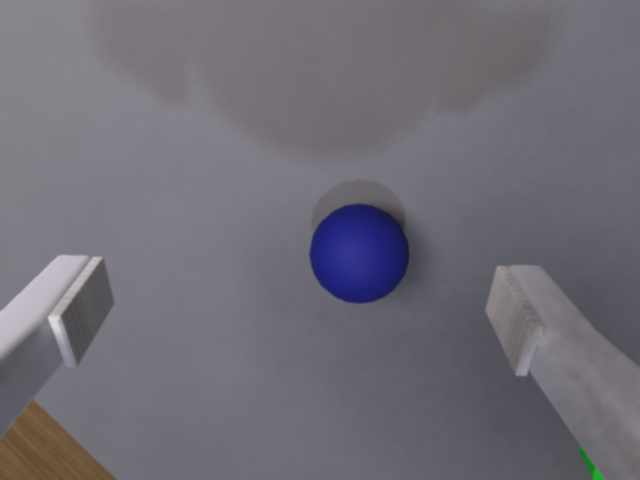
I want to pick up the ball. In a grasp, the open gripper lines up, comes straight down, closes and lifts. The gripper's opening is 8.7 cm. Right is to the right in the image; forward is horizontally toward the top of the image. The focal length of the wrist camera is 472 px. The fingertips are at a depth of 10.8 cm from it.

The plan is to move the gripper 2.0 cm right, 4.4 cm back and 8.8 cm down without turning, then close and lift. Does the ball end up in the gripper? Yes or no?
Yes

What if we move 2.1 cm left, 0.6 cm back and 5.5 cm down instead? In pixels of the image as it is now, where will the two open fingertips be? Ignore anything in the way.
(114, 197) and (375, 203)

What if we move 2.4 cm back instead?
(131, 356) and (473, 363)
